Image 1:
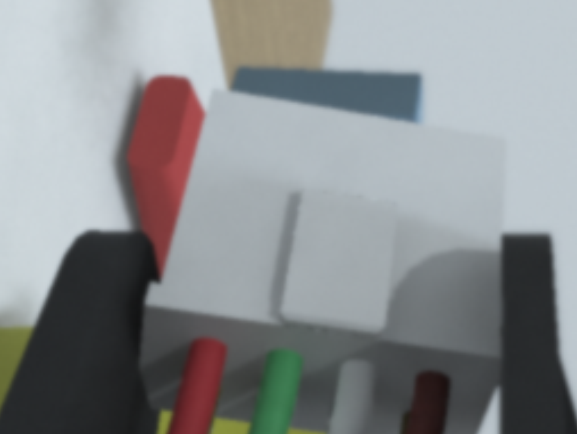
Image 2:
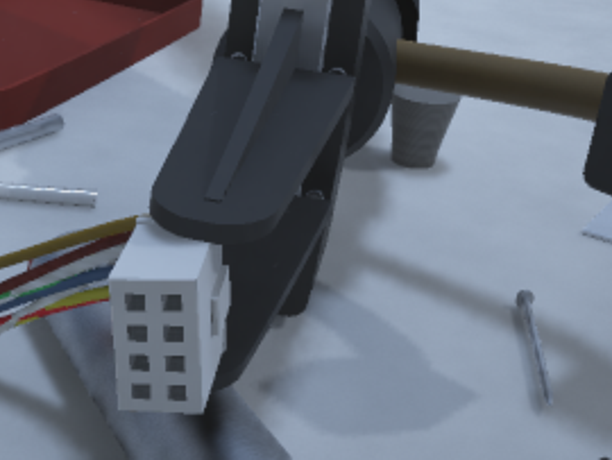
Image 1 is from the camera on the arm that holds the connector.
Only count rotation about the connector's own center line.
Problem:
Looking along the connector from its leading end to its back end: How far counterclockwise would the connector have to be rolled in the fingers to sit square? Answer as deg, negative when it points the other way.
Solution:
-12
